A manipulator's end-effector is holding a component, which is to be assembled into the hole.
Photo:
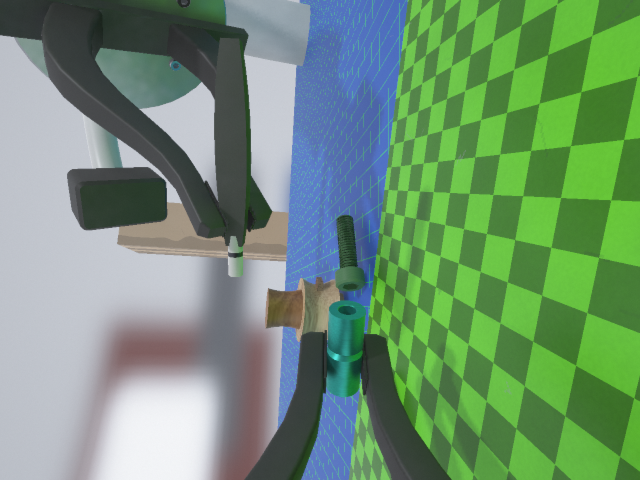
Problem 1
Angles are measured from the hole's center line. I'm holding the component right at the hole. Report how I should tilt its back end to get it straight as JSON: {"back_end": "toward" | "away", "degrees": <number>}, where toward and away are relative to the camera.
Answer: {"back_end": "toward", "degrees": 3}
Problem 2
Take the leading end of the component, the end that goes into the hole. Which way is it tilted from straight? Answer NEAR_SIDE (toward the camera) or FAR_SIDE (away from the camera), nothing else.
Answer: NEAR_SIDE
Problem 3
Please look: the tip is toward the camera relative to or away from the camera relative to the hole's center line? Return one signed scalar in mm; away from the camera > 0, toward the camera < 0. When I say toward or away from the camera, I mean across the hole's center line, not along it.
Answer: 19.5
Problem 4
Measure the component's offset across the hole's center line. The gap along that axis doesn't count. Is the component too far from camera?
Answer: Yes
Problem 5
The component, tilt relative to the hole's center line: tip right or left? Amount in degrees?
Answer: Left, 1°
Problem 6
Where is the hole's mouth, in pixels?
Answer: (347, 309)
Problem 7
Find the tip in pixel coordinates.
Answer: (235, 274)
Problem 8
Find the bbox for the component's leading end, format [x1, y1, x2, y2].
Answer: [228, 271, 243, 277]
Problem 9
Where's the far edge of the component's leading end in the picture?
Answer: (236, 271)
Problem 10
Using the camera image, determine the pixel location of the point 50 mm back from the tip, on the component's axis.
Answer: (232, 83)
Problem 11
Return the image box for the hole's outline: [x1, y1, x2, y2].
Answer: [338, 305, 356, 314]
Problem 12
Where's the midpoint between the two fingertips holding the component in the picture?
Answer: (239, 228)
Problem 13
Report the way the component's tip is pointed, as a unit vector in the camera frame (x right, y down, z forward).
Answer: [-0.05, 0.96, 0.28]
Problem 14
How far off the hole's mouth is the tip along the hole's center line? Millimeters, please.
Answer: 0.3 mm
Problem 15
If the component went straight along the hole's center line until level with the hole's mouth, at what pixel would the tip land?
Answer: (235, 275)
